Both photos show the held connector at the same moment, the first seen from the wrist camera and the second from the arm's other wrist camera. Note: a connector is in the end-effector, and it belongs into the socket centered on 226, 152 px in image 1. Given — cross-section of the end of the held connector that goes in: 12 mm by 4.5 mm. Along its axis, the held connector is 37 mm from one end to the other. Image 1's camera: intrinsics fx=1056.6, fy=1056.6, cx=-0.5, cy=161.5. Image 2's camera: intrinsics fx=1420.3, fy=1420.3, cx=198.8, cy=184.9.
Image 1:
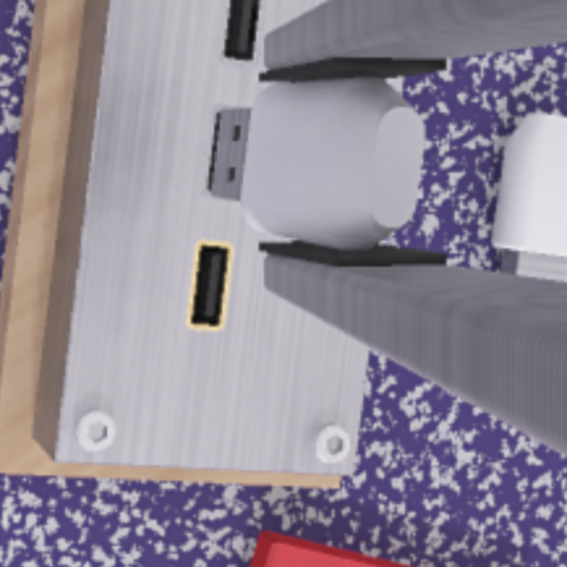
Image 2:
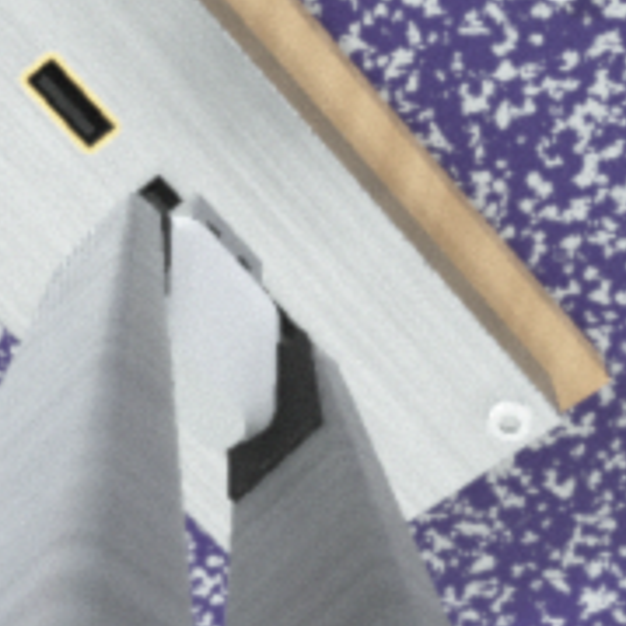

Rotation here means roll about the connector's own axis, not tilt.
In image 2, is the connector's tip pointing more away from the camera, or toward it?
Away

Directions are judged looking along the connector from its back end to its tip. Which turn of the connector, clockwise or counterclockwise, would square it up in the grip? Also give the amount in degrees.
Counterclockwise, 6°

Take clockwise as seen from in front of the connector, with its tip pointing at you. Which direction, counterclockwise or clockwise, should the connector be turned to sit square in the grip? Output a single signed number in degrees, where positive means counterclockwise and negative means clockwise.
-6

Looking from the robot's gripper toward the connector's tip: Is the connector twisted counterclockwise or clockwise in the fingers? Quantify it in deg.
Clockwise, 6°
